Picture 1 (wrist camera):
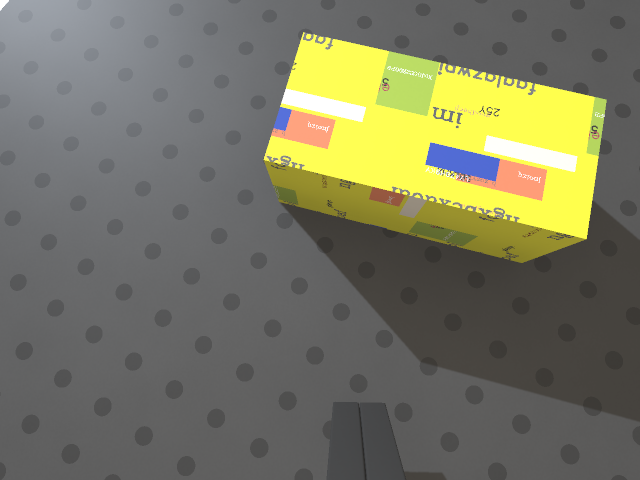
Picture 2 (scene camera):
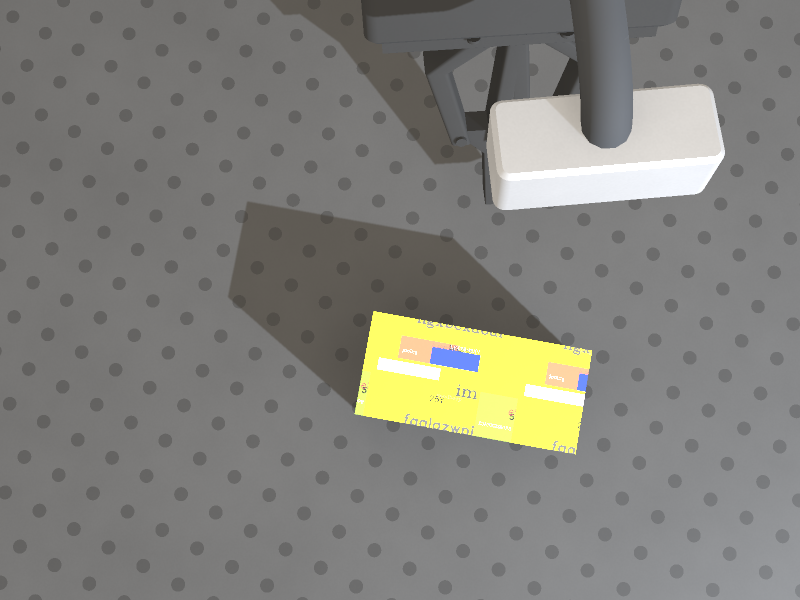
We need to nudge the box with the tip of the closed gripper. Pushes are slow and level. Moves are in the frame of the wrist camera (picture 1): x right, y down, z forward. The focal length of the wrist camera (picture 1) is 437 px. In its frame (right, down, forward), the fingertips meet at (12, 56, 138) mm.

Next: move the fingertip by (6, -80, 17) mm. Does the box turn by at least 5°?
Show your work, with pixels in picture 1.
The push goes from (358, 417) to (371, 171).
In picture 1, it goes mostly up.
The center of mass is at (421, 157). Projected to the push's height, it's at (417, 164).
The push's line passes left of the center of mass.
Pushing up, left of the center of mass, turns it clockwise.
Answer: Yes

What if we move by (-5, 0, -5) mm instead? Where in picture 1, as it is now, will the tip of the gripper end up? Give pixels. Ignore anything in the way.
(343, 424)
